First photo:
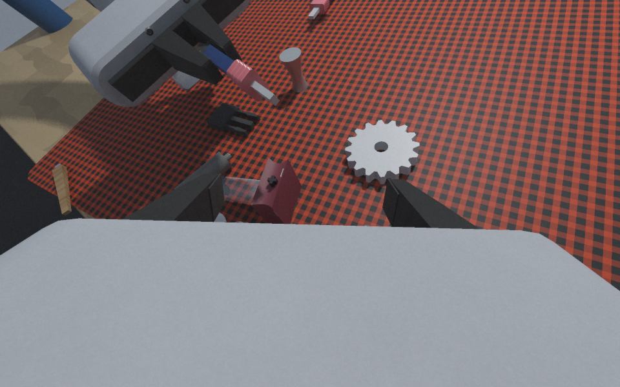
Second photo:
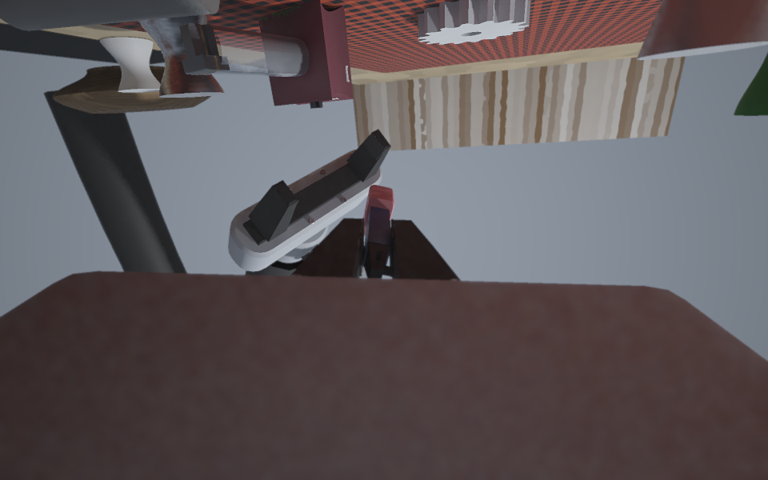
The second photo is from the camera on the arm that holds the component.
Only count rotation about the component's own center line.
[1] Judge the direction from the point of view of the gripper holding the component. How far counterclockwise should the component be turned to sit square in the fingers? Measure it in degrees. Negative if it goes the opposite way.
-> 10

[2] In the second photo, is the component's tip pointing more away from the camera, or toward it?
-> away
